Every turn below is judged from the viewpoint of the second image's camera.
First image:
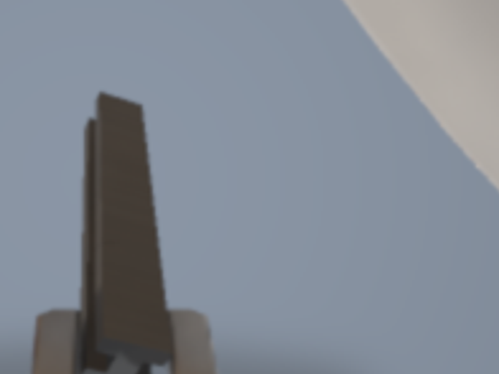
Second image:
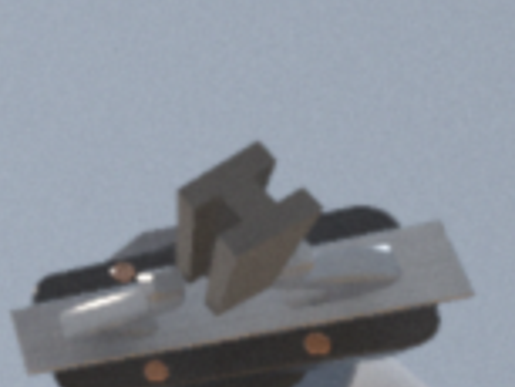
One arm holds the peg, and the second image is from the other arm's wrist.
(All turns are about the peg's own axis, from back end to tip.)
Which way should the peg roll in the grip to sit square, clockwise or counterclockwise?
clockwise
